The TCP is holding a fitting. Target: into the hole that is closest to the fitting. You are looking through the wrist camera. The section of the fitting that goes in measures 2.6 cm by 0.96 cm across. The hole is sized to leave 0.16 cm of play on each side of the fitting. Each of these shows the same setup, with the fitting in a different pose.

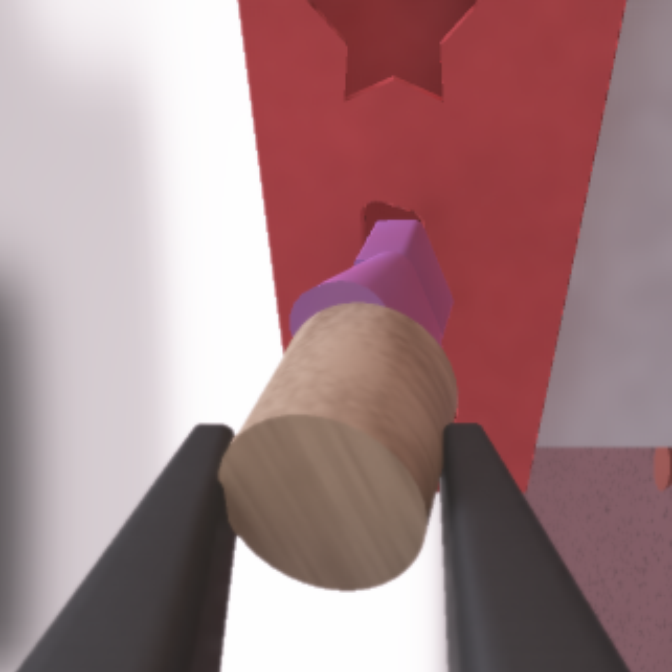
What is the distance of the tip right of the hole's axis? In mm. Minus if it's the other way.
5.9
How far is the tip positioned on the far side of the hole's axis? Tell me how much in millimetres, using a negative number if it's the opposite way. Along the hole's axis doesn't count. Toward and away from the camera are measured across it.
-7.7

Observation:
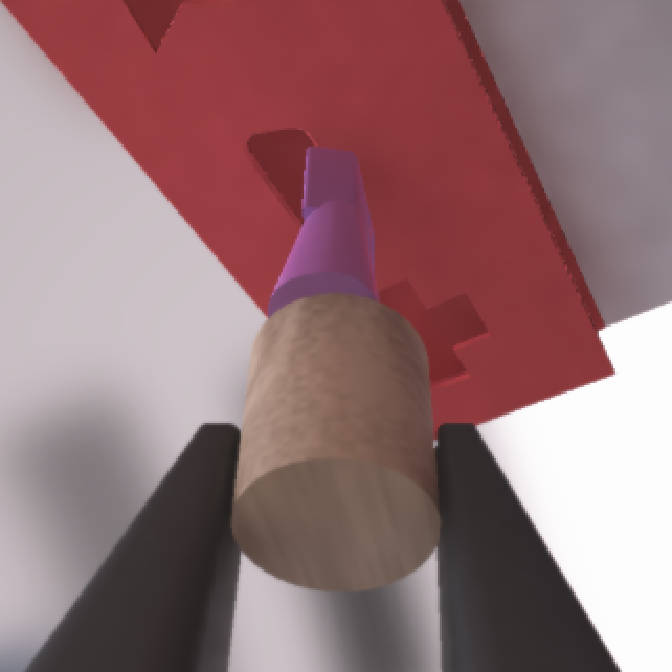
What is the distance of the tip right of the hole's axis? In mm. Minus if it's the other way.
8.3
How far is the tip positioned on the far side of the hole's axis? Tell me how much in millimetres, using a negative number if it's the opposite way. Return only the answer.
-5.5

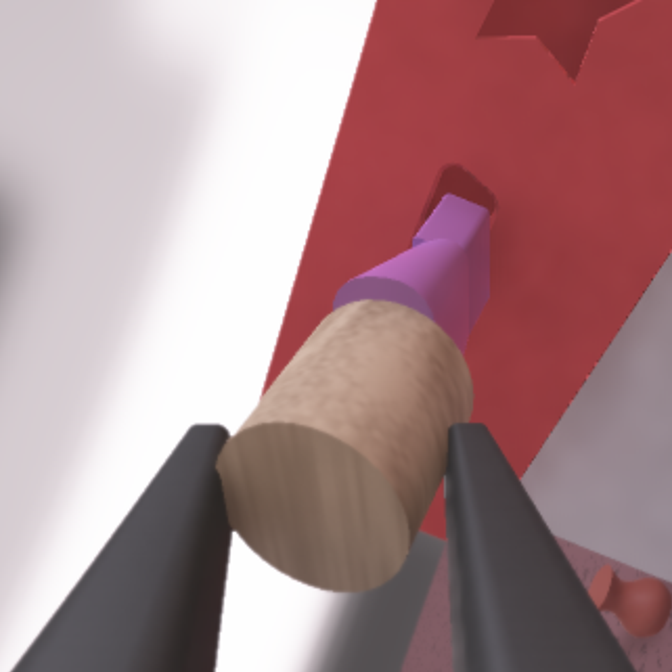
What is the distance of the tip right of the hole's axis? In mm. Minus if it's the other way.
5.2
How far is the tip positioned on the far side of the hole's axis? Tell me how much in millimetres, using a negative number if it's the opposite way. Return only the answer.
0.8

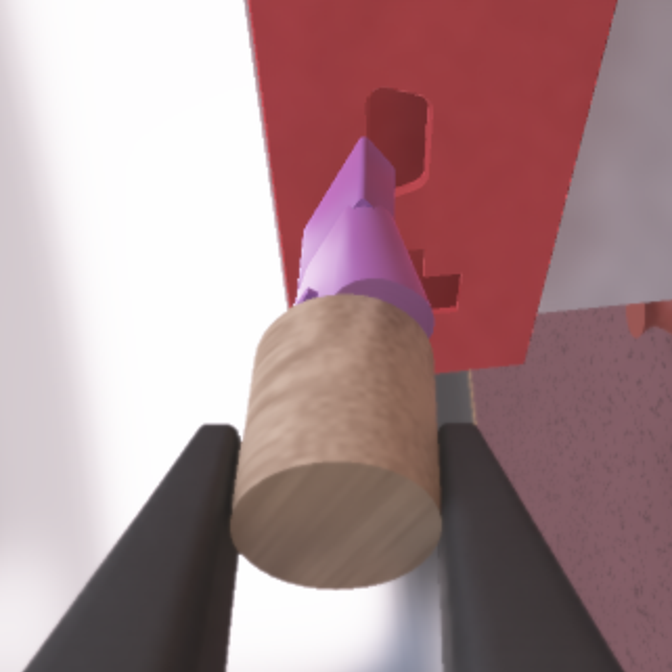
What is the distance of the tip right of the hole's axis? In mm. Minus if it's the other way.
-11.9
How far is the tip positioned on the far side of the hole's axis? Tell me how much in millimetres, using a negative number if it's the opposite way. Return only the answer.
-8.4

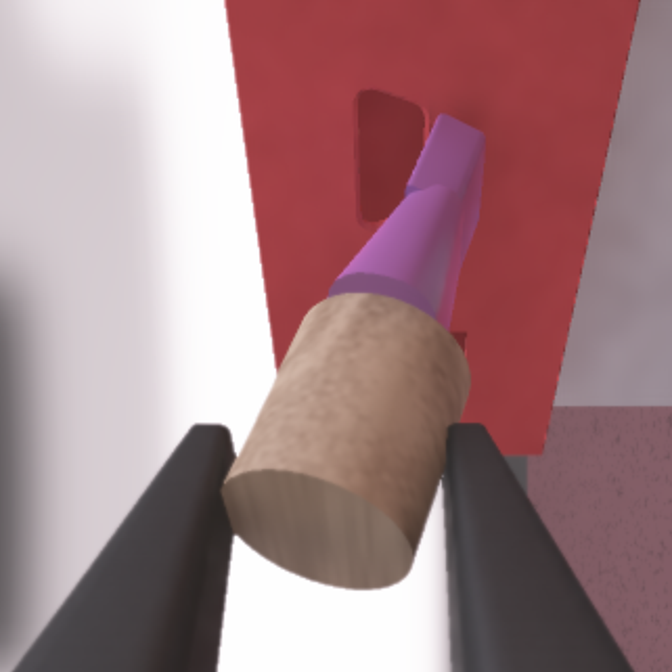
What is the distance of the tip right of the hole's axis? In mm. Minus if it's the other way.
13.6

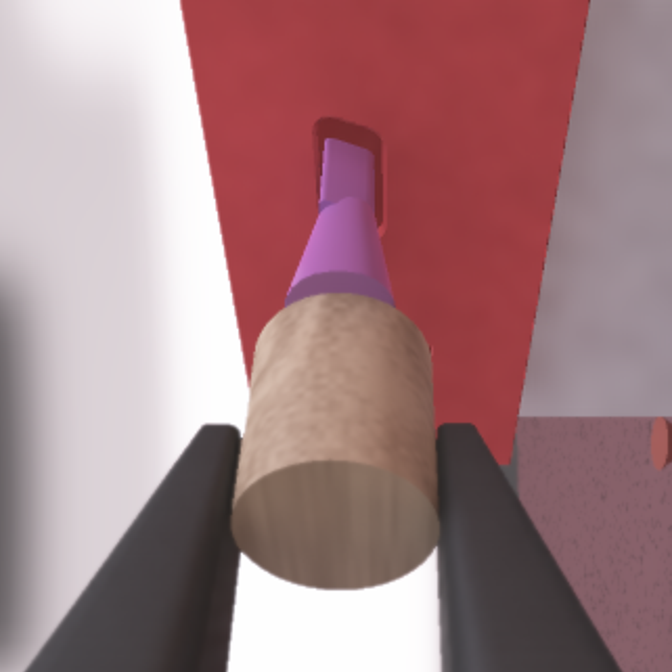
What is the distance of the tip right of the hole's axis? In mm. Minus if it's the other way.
0.0
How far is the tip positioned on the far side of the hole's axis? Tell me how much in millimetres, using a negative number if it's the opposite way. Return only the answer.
0.0

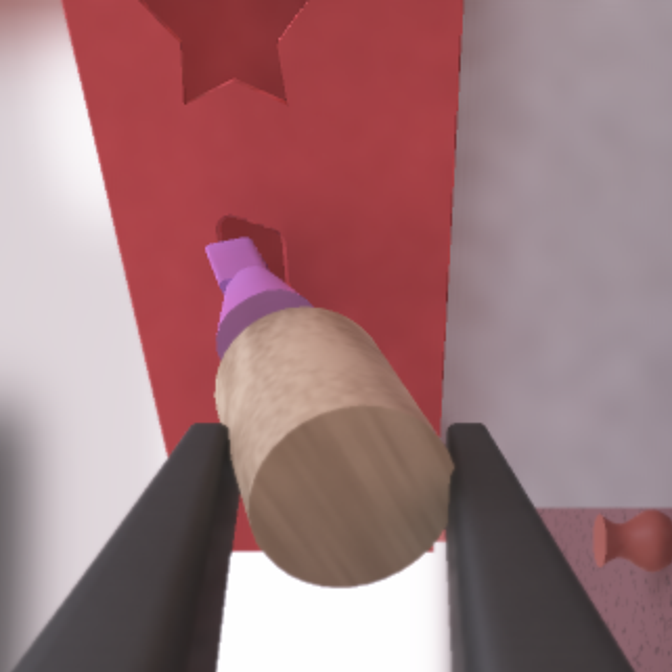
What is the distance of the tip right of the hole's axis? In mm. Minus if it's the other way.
-0.5
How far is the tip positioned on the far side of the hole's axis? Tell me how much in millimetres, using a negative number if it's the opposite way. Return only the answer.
-0.9
